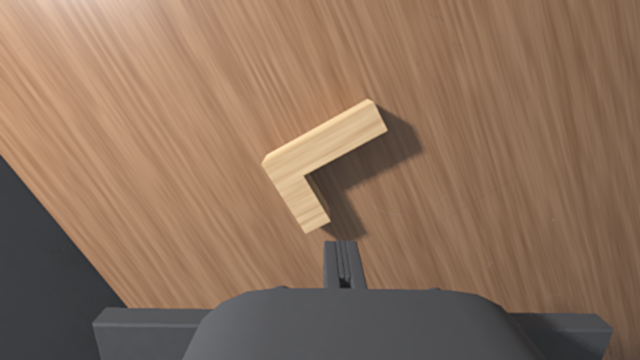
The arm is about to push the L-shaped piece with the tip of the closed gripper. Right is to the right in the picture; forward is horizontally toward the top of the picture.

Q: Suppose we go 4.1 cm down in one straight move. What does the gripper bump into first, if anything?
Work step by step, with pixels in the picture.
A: Path of the gripper's tip: (339, 253) to (334, 209)
Height above the table: 12.3 cm to 8.1 cm
Nothing is in the way.
Answer: Nothing
